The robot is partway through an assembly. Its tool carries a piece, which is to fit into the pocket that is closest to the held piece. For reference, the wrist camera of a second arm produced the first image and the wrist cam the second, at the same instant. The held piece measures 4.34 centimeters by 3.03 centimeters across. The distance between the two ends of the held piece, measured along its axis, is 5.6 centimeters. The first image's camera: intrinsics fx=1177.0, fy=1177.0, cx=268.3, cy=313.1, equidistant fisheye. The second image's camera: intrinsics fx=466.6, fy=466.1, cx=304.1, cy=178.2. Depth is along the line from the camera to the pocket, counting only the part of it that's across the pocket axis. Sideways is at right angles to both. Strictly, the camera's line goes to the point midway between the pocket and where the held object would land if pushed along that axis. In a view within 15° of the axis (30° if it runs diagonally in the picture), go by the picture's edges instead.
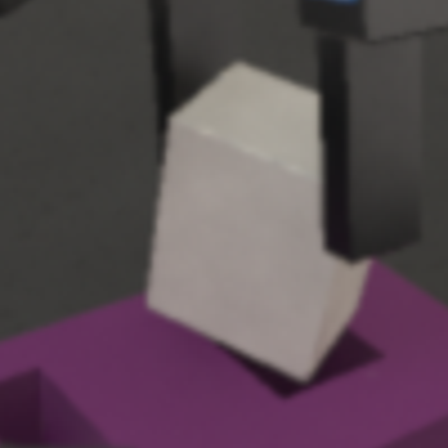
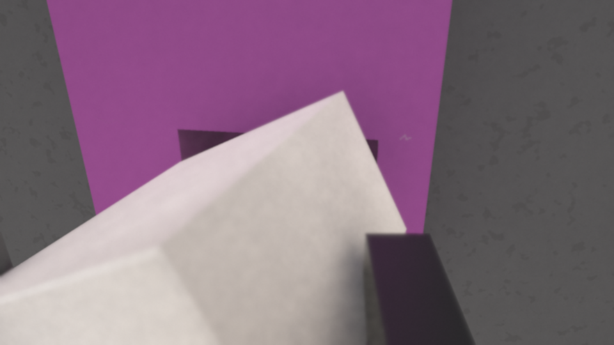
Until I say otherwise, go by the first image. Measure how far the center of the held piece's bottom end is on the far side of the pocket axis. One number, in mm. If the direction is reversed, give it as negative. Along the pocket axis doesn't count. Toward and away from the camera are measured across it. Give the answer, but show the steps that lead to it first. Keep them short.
The first image: leading end at [252, 309], pocket at [279, 333]
The second image: leading end at [286, 191], pocket at [277, 198]
Let g be the gap along the axis, d the offset away from the first image's camera, and s the offset to the right in the first image
s ≈ -7.0 mm
In the first image it looks 5.5 mm out along the axis: 0.83 g + 0.56 d + 0.01 s = 5.5
In the second image it looks 1.2 mm across the axis (right is positive): 0.96 d - 0.26 s = 1.2
Solving: g = 7.1 mm, d = -0.6 mm
So: -0.6

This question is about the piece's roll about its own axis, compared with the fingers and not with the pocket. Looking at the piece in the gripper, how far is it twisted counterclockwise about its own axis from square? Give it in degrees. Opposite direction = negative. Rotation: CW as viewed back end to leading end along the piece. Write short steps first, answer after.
Across its leading end, its midline runs from [179, 275] to [328, 344]
Square in the fingers, that would run from [206, 258] to [303, 363]
So it's rolled about 28° counterclockwise
So: 28

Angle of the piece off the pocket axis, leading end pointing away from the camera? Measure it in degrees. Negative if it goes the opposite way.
9

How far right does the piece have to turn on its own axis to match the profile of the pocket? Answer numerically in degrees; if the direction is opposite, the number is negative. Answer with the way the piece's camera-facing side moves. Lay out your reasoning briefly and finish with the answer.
Across its leading end, its midline runs from [179, 275] to [328, 344]
Matched to the pocket, that would run from [206, 258] to [302, 363]
So it's rolled about 28° right
So: -28

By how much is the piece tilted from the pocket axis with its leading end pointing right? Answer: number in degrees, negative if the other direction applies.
-7

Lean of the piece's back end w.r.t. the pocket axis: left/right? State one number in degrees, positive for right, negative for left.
7

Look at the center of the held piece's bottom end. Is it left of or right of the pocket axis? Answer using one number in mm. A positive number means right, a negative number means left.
-7.0
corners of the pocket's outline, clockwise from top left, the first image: [175, 310], [276, 275], [387, 356], [282, 400]
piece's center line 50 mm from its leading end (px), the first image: [286, 145]
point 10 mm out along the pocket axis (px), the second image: [267, 220]
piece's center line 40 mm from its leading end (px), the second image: [178, 310]
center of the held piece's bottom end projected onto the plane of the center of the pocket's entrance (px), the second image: [292, 177]
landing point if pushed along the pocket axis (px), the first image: [251, 333]

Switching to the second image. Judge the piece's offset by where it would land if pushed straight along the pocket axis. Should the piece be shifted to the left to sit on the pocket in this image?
Yes

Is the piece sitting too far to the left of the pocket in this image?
No
